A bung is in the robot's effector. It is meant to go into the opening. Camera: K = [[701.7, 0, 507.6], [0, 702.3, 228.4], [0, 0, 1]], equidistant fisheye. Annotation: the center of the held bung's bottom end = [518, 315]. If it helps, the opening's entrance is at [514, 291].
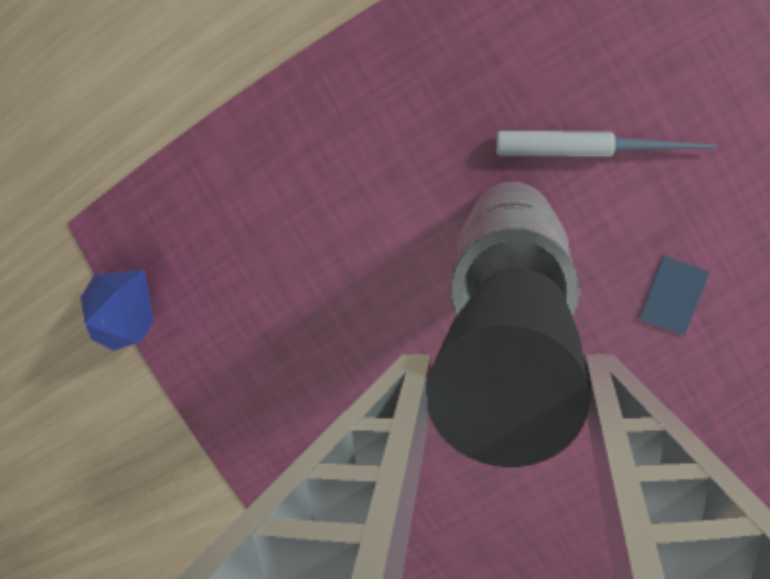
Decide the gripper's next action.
Swing the bung's rear end 4° to the right and 9° toward the top of the picture, pivoting on its leading end. Move the bung 0.5 mm to the left and 0.8 mm toward the bottom of the picture. Then slide it straight in.
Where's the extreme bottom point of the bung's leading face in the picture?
[518, 359]
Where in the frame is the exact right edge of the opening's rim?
[567, 291]
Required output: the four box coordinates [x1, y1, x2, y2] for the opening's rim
[462, 240, 567, 342]
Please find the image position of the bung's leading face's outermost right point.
[568, 316]
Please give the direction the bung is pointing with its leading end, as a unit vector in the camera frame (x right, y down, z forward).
[0.07, -0.28, 0.96]
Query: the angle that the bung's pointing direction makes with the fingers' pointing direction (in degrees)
4°
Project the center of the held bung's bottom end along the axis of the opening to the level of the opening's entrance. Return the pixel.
[517, 288]
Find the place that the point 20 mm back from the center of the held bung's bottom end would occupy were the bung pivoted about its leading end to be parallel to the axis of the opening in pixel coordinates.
[520, 342]
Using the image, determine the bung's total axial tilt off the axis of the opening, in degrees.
10°
